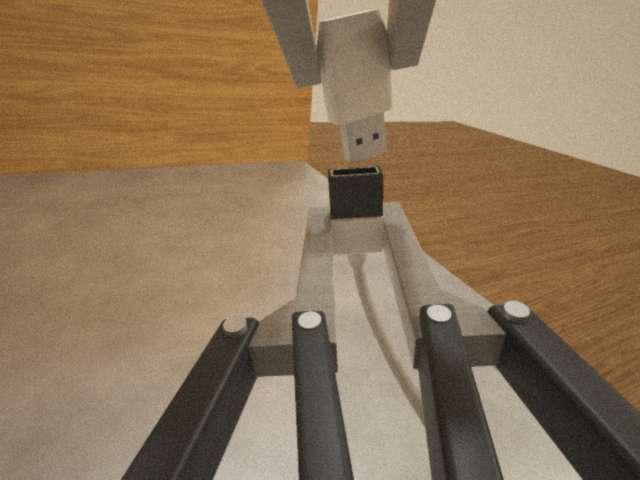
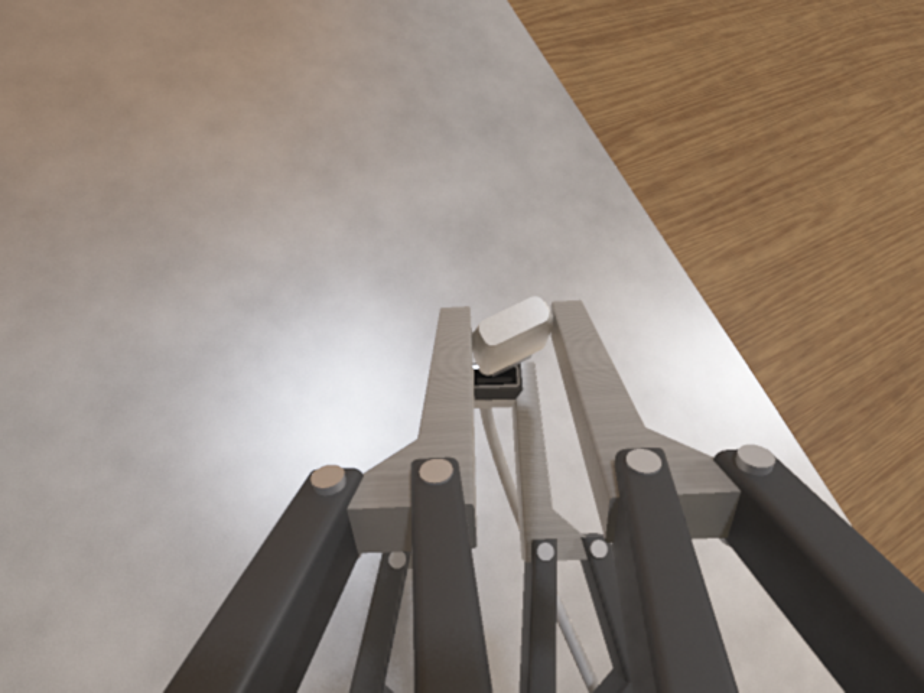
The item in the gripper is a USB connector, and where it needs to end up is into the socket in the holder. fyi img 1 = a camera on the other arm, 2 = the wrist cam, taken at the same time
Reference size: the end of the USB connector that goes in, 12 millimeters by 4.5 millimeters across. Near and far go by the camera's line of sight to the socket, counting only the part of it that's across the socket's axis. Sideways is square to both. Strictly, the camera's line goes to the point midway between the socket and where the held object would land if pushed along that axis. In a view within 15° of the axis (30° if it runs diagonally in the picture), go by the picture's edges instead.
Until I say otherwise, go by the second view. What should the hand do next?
Swing the USB connector's tail end 4° right and 5° farther from the camera, pivoting on its leading end. Roll it 23° clockwise, as seen from its tail end. Shift the USB connector 2 mm left and 5 mm closer to the camera. Then slide it straight in.
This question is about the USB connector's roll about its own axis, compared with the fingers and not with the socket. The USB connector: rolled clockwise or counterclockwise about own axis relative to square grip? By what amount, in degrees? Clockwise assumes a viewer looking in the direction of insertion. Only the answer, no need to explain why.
counterclockwise, 23°
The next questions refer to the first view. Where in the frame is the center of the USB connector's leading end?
(366, 156)
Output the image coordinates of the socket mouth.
(354, 171)
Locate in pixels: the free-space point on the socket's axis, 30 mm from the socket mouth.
(351, 56)
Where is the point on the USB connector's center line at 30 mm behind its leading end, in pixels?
(352, 42)
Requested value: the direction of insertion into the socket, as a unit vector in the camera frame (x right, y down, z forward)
[0.07, 0.87, 0.50]
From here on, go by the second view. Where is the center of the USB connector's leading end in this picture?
(508, 360)
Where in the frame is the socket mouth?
(494, 376)
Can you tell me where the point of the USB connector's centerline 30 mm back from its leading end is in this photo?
(512, 328)
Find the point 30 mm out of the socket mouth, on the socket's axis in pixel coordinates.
(509, 343)
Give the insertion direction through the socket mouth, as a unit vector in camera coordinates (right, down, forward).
[-0.06, 0.31, 0.95]
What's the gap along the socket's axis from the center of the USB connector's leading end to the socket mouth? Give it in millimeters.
3 mm
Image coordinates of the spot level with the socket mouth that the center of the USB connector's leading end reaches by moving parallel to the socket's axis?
(506, 363)
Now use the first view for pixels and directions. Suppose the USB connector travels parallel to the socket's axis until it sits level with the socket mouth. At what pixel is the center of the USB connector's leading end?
(366, 166)
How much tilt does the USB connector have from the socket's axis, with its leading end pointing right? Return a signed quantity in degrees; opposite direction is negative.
6
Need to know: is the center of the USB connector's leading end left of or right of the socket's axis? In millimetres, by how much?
right, 3 mm
